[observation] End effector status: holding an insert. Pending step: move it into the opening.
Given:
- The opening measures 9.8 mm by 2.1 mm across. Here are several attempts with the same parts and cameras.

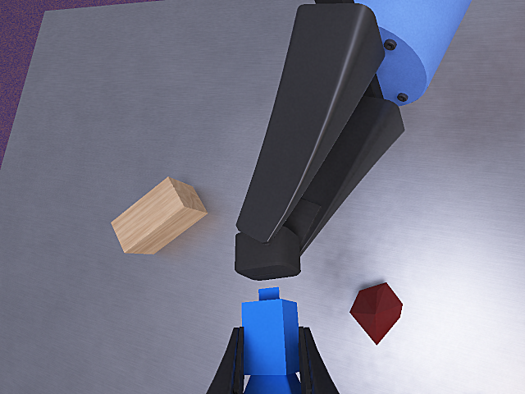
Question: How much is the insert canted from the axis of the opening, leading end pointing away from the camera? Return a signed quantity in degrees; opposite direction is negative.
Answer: -4.1
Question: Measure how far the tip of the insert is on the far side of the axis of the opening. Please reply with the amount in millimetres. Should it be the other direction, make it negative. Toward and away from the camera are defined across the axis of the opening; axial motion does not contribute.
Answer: 2
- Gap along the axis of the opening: 5 mm

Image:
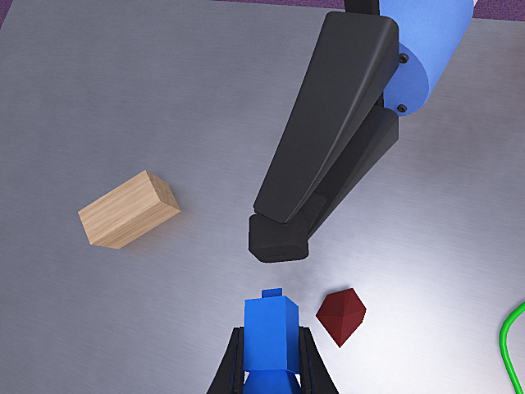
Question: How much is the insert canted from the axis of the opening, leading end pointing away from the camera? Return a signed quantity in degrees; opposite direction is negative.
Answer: 2.9
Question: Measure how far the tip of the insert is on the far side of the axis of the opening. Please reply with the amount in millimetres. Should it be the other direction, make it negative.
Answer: 1
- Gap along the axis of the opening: 15 mm

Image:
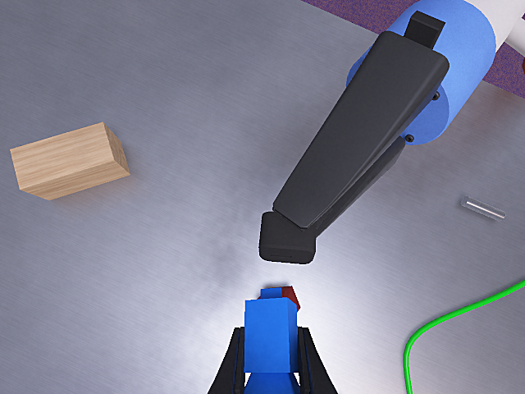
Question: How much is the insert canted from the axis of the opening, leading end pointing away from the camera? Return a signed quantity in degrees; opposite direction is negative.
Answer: 0.1
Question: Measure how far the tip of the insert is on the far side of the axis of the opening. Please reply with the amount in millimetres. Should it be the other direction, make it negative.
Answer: 1
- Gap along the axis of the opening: 14 mm

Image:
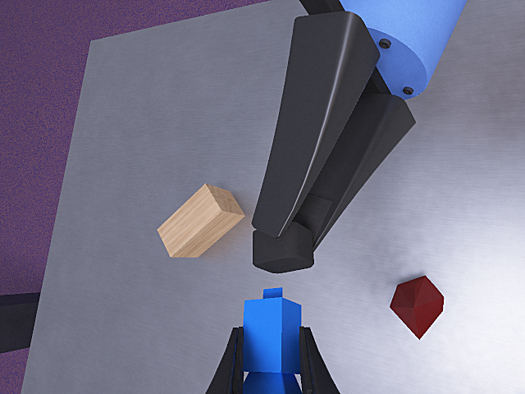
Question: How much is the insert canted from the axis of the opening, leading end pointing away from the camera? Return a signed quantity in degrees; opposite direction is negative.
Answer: 0.2
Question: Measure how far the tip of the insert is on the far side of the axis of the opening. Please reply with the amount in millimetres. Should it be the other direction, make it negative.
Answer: -8
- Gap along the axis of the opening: 11 mm

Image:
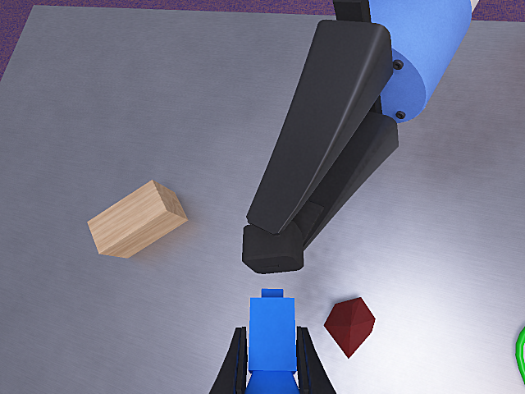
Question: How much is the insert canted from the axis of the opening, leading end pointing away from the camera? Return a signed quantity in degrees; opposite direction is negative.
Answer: 0.8
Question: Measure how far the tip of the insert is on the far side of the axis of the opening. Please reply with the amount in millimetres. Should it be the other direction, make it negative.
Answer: 1
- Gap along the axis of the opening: 10 mm

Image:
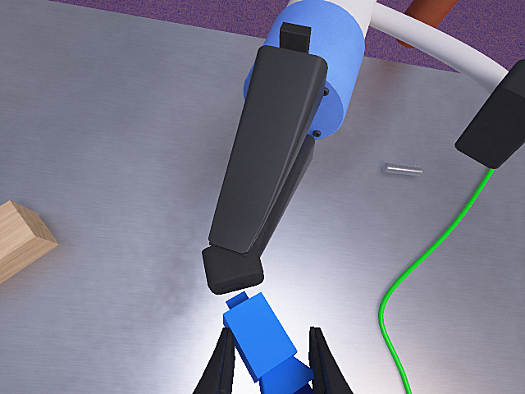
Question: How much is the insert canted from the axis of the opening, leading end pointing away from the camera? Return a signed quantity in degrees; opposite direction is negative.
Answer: 2.2
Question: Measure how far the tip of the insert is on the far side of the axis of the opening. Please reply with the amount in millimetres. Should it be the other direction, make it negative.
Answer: -2
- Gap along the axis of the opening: 5 mm

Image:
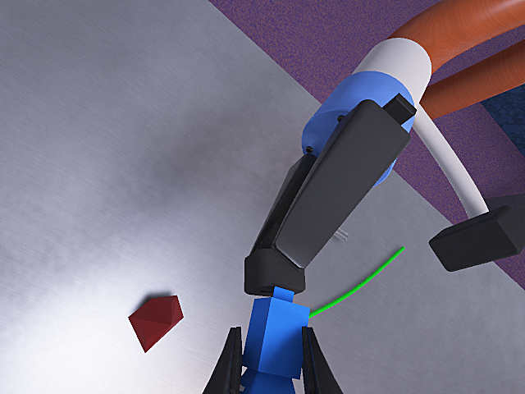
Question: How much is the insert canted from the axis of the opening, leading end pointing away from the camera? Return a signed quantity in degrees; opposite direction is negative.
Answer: -2.8
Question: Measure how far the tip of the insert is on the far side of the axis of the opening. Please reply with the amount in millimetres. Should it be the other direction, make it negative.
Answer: -11
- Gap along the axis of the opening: 1 mm

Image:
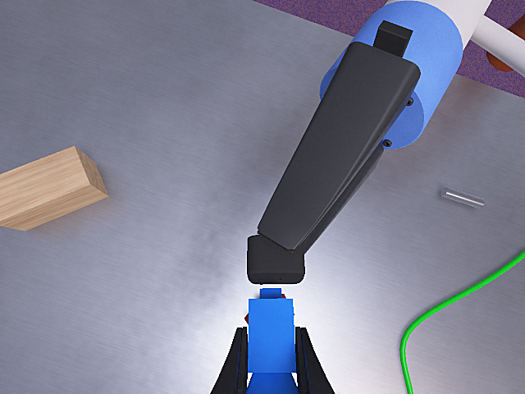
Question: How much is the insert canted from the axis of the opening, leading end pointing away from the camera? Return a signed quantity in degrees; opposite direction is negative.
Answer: 0.0
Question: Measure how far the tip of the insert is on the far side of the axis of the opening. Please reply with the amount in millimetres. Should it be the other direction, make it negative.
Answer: 0
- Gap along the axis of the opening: 4 mm
